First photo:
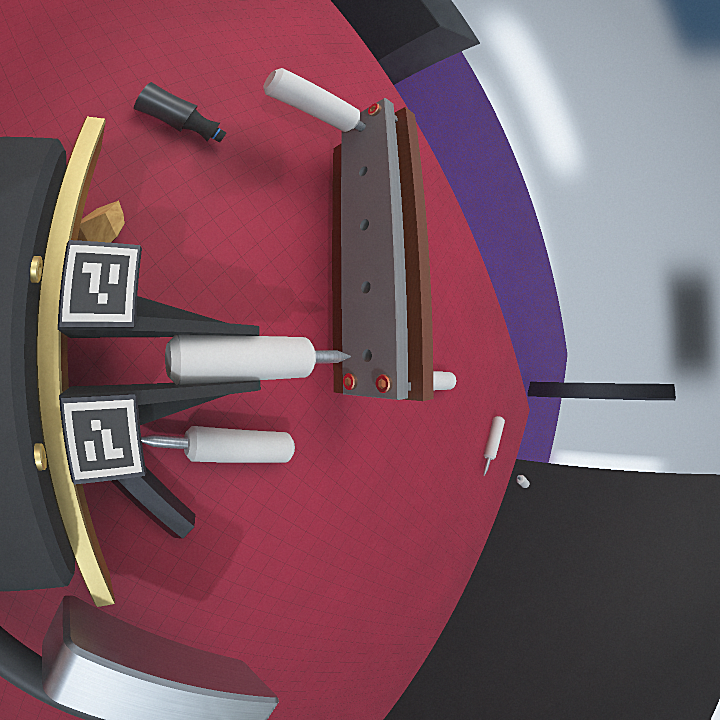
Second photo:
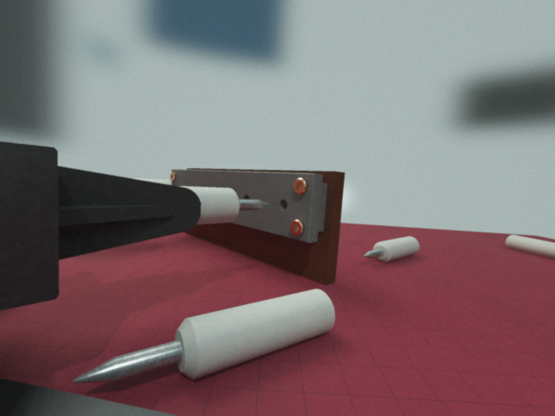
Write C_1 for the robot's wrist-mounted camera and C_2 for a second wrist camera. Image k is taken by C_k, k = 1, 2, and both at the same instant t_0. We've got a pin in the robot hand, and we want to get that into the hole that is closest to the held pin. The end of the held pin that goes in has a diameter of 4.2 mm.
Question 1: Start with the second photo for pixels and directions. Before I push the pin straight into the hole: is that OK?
Yes. It's lined up and straight, so push it straight in.
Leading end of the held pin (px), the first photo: x=350, y=356
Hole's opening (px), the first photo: x=367, y=355
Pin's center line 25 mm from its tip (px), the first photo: x=290, y=357
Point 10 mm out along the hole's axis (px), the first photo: x=347, y=355
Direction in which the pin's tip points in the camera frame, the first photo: [0.70, -0.02, 0.71]
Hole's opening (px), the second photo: x=283, y=204
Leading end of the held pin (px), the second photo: x=269, y=204
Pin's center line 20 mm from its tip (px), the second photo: x=229, y=205
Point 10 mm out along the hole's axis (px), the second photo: x=266, y=205
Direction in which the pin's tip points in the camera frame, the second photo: [0.70, -0.02, 0.71]
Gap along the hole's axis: 9 mm
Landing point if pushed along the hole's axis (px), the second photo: x=283, y=204
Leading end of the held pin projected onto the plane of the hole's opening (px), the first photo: x=367, y=356
